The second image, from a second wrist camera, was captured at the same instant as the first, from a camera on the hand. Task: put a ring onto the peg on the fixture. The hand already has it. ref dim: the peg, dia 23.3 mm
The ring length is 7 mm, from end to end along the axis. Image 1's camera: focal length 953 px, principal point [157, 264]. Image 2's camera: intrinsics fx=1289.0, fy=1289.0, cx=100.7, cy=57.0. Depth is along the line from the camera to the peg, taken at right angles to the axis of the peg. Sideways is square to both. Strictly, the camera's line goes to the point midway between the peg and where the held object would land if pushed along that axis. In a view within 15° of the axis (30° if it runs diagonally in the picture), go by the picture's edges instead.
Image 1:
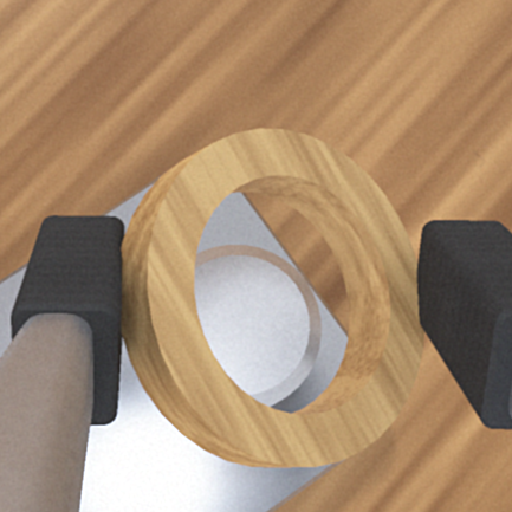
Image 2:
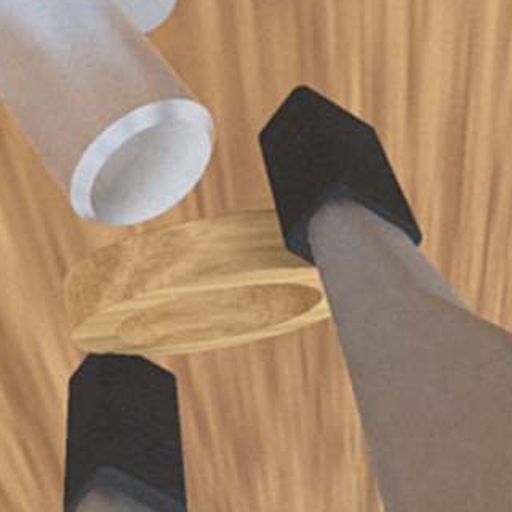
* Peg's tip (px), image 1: [238, 324]
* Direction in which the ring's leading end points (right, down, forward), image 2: [-0.15, -0.89, 0.43]
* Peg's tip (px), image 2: [151, 173]
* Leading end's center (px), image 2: [207, 260]
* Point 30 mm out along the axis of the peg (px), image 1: [266, 278]
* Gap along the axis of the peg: 16.4 mm

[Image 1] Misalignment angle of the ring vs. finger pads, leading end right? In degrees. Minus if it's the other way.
-28
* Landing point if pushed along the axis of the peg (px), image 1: [245, 324]

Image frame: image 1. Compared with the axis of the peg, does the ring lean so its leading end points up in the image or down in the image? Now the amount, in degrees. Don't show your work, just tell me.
0 deg

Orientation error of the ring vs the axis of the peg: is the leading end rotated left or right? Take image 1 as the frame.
Left

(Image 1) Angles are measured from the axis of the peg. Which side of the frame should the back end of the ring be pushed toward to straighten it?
Left
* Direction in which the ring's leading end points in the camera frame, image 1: [-0.48, 0.19, 0.86]
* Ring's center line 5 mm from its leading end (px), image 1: [285, 295]
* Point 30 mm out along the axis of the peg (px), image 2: [269, 332]

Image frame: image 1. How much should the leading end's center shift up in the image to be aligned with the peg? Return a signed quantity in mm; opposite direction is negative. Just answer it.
0.1

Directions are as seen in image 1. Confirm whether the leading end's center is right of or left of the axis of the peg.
Right
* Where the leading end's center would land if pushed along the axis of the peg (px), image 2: [146, 178]
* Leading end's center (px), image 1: [260, 302]
